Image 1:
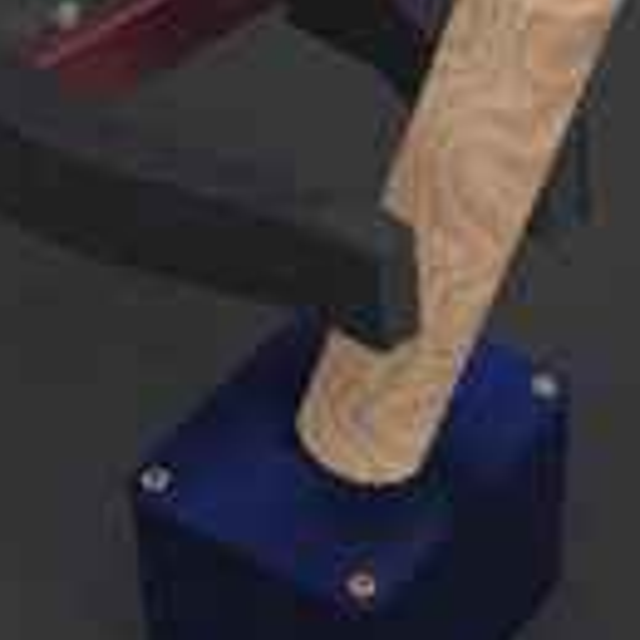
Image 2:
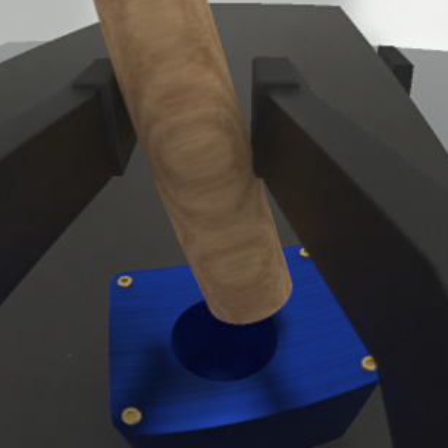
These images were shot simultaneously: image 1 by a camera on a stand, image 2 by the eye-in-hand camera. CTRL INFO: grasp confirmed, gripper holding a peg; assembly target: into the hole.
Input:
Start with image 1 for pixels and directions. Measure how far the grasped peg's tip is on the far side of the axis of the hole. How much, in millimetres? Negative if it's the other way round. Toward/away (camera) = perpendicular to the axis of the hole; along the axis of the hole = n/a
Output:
-13
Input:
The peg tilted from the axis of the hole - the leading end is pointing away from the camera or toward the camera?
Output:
Toward
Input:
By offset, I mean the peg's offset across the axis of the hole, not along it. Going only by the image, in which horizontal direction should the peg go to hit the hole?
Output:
Leftward
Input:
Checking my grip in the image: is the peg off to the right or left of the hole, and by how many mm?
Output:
Right, 1 mm
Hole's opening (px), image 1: [354, 419]
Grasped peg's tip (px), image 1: [361, 436]
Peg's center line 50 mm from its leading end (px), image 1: [439, 242]
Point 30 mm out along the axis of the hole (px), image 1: [351, 310]
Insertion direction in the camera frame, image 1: [0.03, 0.69, 0.72]
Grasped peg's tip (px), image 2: [249, 292]
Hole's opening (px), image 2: [224, 336]
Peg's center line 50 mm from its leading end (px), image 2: [195, 141]
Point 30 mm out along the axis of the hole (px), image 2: [220, 271]
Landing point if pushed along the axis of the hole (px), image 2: [249, 308]
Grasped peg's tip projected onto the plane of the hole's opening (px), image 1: [361, 465]
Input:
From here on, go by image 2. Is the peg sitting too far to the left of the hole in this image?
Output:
No
